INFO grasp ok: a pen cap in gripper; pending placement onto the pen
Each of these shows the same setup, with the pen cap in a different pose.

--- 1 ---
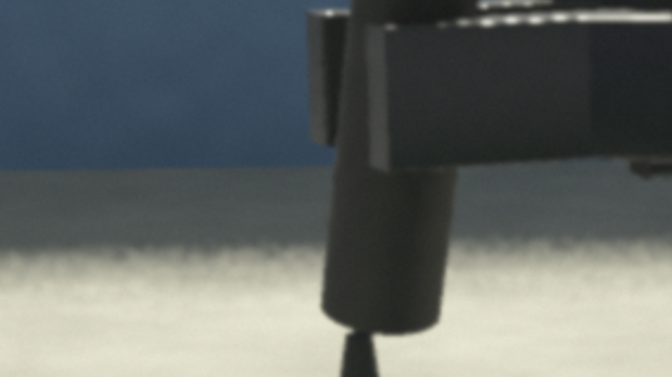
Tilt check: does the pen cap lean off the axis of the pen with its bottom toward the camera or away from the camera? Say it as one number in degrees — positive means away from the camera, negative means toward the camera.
9

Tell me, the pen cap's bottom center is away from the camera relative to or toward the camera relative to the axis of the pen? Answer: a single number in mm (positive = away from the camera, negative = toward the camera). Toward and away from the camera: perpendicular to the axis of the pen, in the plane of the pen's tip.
0.1

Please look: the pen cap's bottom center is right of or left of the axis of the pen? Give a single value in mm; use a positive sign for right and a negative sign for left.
2.8

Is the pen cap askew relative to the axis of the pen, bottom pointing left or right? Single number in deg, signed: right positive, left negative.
-6
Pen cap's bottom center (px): [380, 312]
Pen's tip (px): [359, 334]
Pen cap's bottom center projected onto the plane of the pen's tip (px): [380, 334]

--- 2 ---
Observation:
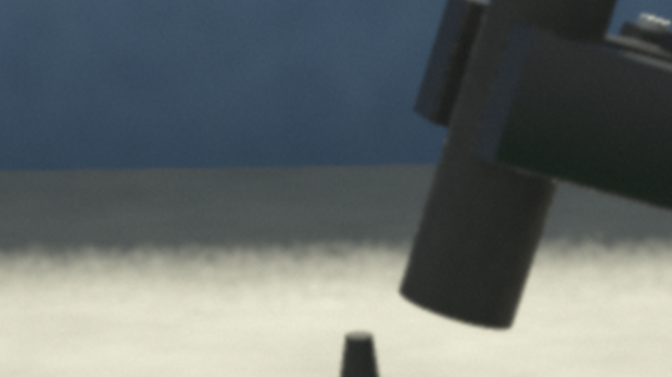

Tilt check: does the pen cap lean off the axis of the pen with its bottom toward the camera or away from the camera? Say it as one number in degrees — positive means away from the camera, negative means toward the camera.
-2

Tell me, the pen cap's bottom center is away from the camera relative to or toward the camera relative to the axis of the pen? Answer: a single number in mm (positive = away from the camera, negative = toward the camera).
3.1

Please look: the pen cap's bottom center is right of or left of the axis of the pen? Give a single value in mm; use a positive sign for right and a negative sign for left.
12.7

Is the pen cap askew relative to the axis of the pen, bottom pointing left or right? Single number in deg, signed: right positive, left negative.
-17
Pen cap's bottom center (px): [454, 310]
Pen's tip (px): [359, 334]
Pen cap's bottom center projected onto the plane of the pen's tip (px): [454, 328]

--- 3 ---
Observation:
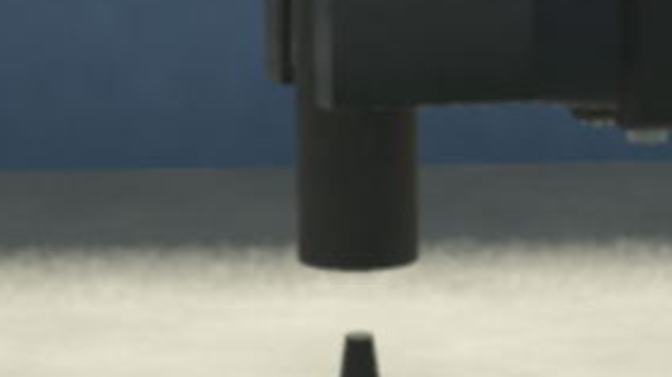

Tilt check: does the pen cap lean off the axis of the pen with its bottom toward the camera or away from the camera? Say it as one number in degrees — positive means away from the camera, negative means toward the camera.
0

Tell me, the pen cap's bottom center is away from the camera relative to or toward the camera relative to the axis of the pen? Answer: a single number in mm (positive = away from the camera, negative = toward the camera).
0.0

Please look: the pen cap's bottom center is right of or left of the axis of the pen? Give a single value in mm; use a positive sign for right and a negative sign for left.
0.0

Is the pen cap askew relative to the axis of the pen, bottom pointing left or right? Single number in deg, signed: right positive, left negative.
0
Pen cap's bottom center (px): [358, 259]
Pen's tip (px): [359, 334]
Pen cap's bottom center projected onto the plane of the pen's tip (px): [359, 334]

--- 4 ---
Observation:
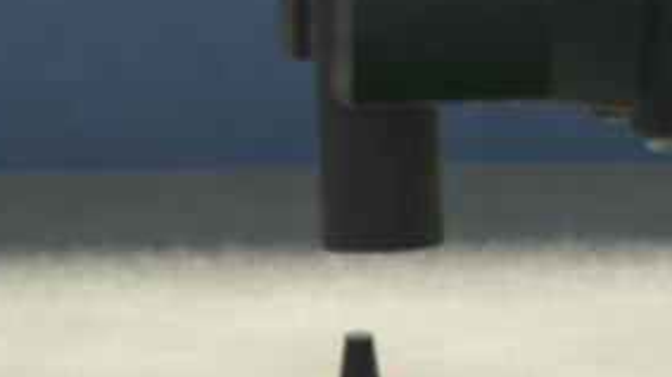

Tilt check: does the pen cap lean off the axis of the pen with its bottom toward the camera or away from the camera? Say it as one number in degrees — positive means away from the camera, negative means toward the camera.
-6

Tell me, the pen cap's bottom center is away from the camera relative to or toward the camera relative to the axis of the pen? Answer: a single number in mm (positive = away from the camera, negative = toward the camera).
-2.9

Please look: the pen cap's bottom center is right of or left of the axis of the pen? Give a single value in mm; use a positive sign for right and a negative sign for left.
3.2

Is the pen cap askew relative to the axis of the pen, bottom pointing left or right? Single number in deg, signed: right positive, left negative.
2
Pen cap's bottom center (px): [382, 247]
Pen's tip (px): [359, 334]
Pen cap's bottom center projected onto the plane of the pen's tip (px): [383, 339]

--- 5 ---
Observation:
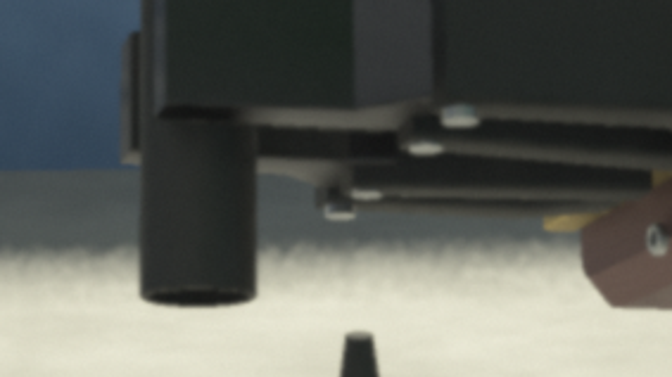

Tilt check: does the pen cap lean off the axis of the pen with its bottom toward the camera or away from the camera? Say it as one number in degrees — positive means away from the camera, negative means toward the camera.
-23

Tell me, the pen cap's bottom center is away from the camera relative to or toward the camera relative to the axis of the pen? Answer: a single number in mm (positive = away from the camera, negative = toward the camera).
9.1

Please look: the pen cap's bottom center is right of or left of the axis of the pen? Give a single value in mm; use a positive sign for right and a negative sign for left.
-21.2
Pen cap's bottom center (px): [198, 298]
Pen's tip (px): [359, 334]
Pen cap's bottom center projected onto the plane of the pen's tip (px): [199, 321]

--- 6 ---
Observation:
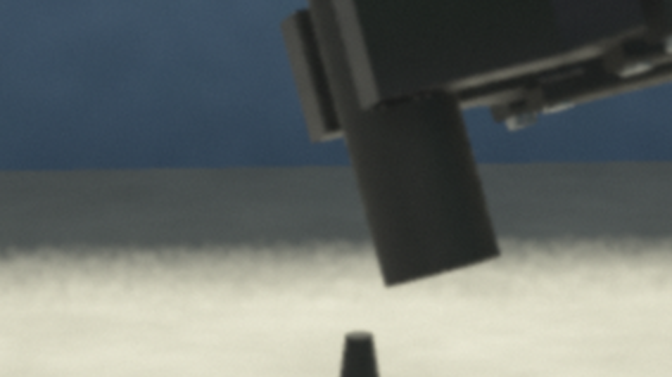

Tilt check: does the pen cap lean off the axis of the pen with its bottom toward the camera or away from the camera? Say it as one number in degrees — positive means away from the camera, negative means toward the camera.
-14

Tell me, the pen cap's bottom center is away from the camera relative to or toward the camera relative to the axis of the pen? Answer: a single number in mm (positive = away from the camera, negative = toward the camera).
2.0

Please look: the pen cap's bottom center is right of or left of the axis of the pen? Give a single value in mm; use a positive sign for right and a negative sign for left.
11.1

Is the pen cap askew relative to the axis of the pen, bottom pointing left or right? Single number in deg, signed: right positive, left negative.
15
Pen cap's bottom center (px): [443, 272]
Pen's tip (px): [359, 334]
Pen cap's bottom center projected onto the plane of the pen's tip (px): [443, 330]
